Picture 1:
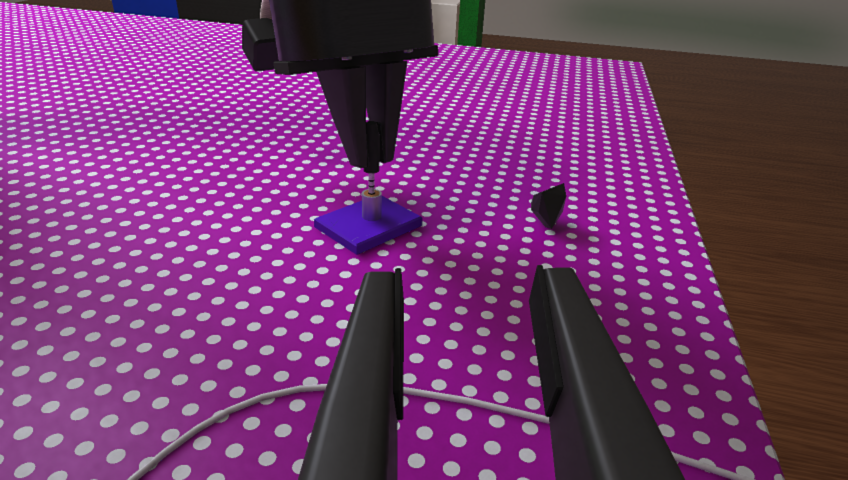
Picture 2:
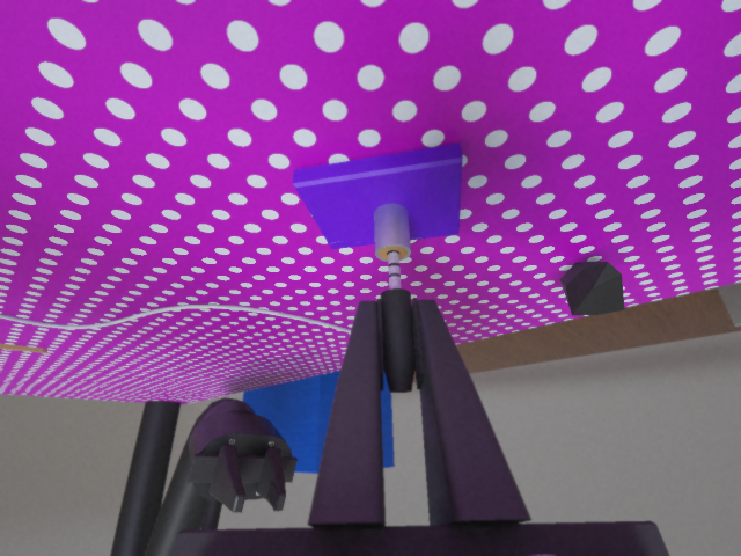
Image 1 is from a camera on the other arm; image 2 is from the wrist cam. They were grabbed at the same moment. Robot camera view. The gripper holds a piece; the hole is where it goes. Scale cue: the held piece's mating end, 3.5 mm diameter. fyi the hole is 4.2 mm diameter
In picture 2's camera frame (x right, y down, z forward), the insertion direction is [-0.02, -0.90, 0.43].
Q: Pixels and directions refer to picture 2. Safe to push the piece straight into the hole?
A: Yes. It's lined up and straight, so push it straight in.
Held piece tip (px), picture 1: (371, 192)
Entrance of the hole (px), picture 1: (371, 193)
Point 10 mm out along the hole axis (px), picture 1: (371, 177)
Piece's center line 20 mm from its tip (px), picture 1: (371, 160)
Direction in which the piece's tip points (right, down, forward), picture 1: [-0.04, 0.86, 0.51]
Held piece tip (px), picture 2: (393, 253)
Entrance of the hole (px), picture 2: (393, 253)
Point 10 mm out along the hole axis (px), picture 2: (394, 282)
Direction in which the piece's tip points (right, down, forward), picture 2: [-0.02, -0.90, 0.43]
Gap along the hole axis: 0.2 mm
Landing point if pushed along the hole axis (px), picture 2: (393, 252)
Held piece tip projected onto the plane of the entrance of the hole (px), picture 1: (371, 193)

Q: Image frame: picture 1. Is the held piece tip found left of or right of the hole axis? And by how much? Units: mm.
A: 0.0 mm
